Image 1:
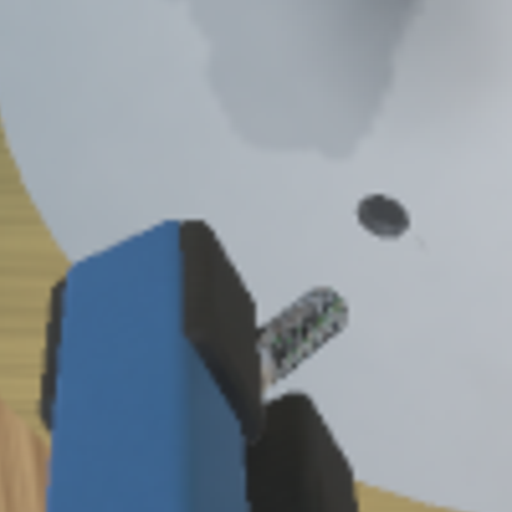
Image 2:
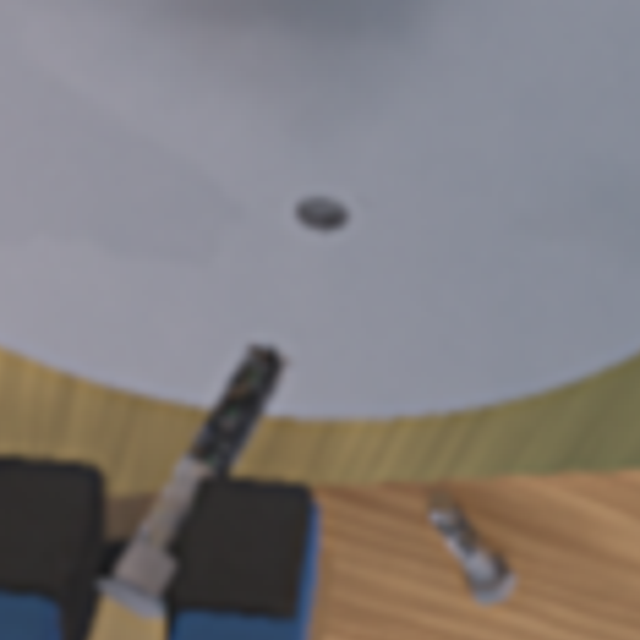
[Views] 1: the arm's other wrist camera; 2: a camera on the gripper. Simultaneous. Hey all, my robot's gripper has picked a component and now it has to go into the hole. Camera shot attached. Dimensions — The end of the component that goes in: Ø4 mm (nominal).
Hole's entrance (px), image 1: (382, 216)
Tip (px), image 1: (328, 308)
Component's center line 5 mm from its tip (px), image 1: (296, 332)
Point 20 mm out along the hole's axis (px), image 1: (320, 381)
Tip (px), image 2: (271, 355)
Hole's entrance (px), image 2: (321, 214)
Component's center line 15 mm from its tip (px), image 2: (180, 511)
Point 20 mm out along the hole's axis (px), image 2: (294, 418)
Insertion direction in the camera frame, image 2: [0.08, -0.86, 0.51]
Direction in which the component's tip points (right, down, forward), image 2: [0.43, -0.81, 0.39]
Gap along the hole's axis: 15 mm
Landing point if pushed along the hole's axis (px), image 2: (292, 210)
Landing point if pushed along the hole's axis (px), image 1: (372, 194)
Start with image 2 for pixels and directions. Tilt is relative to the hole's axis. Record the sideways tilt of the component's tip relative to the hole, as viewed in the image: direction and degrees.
Right, 20°
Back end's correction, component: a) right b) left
a
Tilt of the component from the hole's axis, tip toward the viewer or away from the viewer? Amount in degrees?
8° toward
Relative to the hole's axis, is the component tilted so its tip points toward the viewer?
Yes
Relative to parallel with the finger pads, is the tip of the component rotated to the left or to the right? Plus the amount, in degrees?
21° right
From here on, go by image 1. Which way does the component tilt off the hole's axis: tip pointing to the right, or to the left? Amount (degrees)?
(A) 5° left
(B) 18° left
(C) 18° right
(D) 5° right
C
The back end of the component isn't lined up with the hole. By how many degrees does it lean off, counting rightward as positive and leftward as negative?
-18°
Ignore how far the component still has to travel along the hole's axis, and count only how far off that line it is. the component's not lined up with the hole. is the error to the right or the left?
to the left
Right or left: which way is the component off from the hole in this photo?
It's off to the left.
